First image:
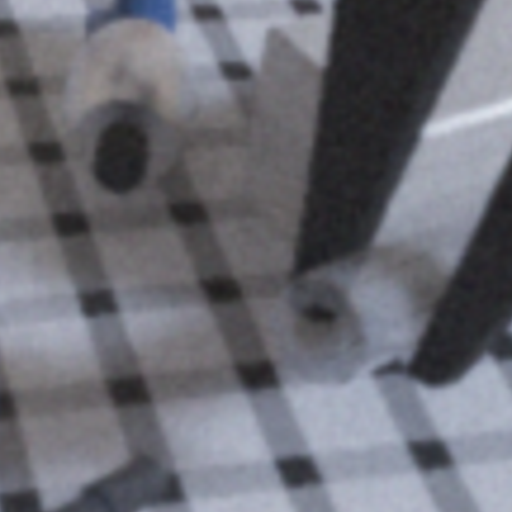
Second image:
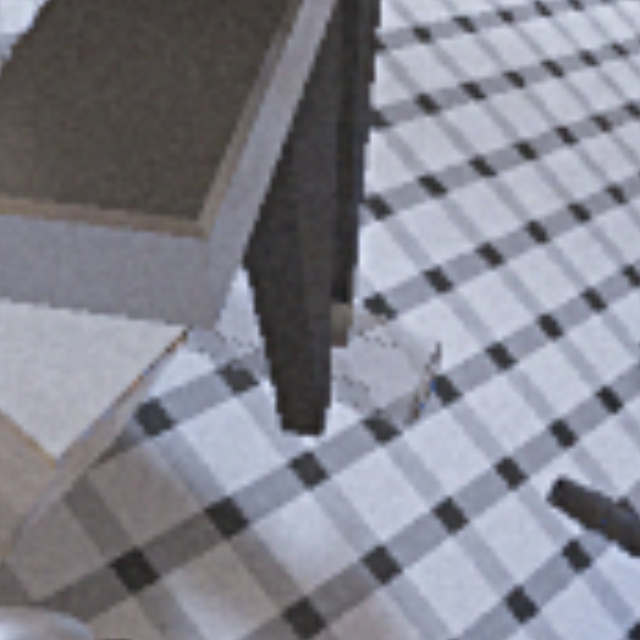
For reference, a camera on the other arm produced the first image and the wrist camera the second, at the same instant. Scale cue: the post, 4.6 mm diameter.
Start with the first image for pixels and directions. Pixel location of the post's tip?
(153, 474)

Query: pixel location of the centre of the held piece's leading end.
(317, 332)

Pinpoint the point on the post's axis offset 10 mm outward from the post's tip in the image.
(237, 418)

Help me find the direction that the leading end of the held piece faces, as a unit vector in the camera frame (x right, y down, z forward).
[-0.66, 0.36, -0.66]

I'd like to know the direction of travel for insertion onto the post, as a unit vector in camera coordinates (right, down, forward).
[-0.72, 0.49, -0.48]

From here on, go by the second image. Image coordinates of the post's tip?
(556, 489)

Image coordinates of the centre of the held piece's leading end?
(426, 383)

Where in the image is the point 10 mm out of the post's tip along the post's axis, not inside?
(483, 445)

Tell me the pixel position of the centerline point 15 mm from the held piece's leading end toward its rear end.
(289, 335)

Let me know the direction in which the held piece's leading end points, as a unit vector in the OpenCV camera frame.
[0.94, 0.33, 0.06]

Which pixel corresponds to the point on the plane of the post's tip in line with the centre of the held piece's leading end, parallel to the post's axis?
(577, 474)

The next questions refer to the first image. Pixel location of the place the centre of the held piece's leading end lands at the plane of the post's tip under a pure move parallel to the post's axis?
(154, 439)

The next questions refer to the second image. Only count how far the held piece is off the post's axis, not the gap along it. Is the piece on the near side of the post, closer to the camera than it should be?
Yes

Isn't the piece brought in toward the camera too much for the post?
Yes

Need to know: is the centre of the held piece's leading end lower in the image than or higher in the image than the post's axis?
higher

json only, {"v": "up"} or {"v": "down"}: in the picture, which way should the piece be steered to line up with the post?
{"v": "down"}

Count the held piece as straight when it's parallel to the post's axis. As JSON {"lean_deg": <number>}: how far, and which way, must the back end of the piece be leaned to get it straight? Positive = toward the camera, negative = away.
{"lean_deg": 7}

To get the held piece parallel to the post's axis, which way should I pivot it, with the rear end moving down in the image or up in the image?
up

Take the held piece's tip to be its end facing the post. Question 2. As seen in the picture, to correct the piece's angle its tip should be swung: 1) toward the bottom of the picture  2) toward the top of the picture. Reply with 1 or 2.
1
